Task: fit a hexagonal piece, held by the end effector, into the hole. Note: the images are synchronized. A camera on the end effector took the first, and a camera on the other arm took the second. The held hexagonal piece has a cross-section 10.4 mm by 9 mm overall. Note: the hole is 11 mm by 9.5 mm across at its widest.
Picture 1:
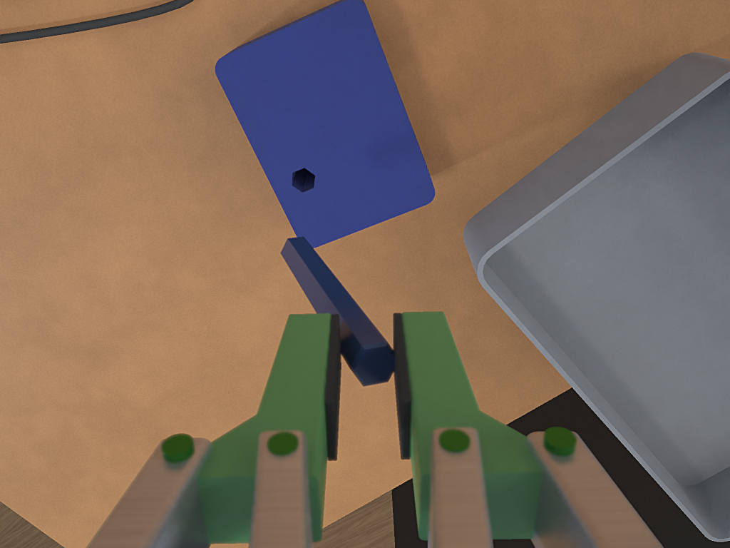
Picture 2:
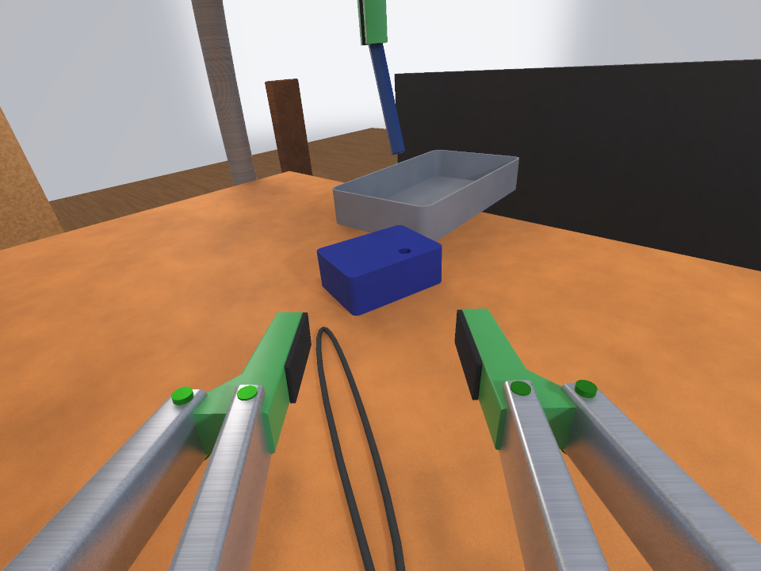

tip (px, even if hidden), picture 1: [296, 250]
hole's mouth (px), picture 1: [303, 180]
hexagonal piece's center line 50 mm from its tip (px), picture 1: [335, 307]
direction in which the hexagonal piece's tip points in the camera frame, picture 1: [-0.29, -0.31, 0.91]
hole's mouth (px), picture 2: [404, 250]
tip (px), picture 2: [398, 153]
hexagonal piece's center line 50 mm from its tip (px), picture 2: [382, 78]
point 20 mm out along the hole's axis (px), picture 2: [403, 227]
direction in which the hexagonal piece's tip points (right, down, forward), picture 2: [0.23, 0.94, 0.25]
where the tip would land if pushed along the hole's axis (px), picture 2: [402, 249]
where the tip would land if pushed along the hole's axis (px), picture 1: [312, 177]

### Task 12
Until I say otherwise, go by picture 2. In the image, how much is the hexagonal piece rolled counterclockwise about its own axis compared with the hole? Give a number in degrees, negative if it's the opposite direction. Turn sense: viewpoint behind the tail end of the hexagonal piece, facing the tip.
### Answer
-21

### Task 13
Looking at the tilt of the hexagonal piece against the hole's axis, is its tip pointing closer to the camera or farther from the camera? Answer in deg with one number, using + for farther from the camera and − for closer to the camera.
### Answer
-15

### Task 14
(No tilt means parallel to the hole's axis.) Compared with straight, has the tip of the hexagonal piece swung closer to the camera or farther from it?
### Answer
closer

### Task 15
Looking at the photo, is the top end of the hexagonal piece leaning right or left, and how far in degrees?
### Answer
Left, 10°

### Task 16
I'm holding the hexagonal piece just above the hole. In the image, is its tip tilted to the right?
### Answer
Yes

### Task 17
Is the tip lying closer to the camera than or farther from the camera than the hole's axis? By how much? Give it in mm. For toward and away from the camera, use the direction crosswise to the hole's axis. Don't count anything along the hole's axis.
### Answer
farther, 4 mm

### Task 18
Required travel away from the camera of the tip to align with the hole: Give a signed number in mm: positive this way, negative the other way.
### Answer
-4
